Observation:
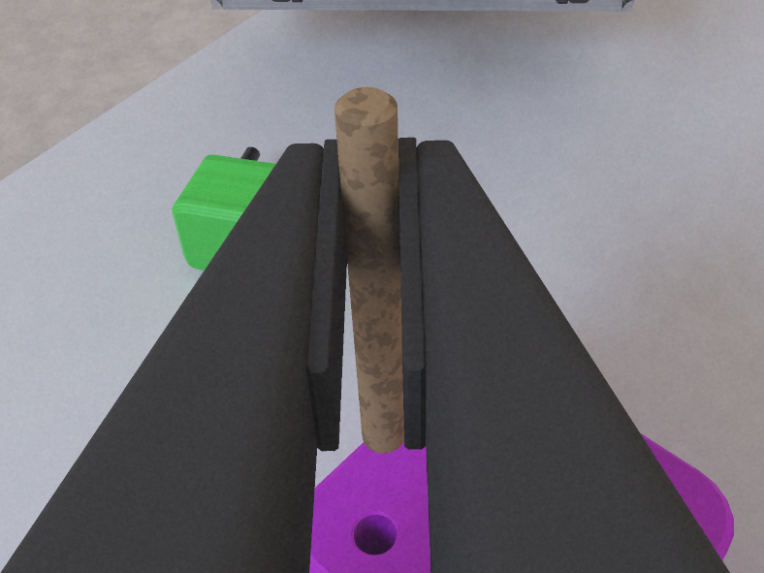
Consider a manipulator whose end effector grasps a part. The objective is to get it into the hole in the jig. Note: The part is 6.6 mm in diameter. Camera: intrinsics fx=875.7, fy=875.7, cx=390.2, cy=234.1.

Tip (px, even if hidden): (383, 437)
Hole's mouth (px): (375, 533)
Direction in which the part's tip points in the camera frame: [0.03, 0.73, 0.69]
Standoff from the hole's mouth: 20.0 mm
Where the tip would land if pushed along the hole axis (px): (387, 504)
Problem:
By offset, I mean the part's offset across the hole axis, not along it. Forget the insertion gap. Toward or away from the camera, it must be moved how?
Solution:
Toward the camera
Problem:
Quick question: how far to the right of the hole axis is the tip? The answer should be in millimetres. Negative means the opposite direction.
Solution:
2.4
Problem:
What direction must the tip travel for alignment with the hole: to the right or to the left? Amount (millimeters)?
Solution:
Left, 2.4 mm
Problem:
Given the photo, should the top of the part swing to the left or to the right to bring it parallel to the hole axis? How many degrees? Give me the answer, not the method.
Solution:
0.0°
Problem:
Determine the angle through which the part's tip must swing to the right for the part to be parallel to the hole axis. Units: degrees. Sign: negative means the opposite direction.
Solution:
0.0
